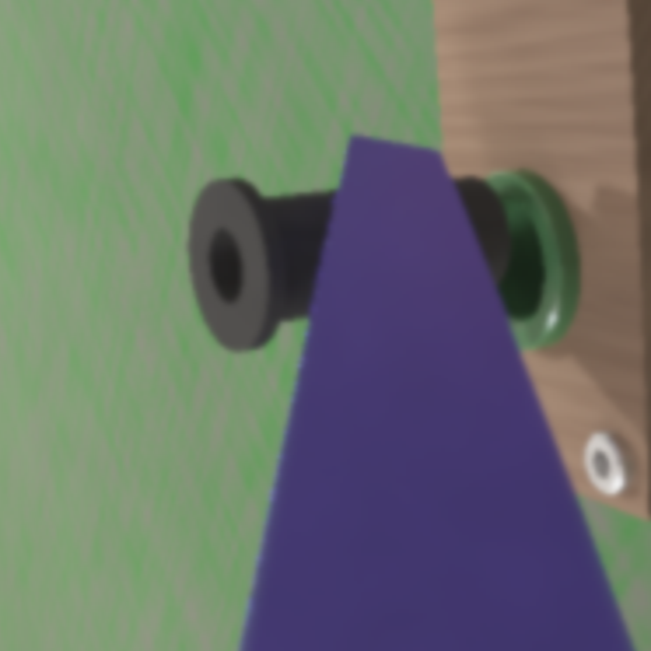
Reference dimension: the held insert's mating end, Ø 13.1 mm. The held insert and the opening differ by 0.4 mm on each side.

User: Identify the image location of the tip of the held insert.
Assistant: (474, 233)
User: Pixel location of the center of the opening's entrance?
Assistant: (506, 261)
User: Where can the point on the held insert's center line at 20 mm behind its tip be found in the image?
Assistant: (319, 253)
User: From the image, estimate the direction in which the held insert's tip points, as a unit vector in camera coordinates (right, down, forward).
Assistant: [0.84, -0.15, 0.52]
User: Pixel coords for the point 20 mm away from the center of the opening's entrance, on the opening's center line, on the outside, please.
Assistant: (347, 285)
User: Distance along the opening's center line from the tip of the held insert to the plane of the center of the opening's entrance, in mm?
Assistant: 3.3 mm
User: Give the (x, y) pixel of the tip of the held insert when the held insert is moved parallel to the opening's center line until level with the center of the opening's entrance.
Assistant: (500, 230)
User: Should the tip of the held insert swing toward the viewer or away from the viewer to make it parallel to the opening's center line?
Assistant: toward
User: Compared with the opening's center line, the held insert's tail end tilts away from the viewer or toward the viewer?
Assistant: toward
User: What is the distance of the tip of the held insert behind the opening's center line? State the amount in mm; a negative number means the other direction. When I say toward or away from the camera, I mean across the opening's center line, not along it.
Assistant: 0.5
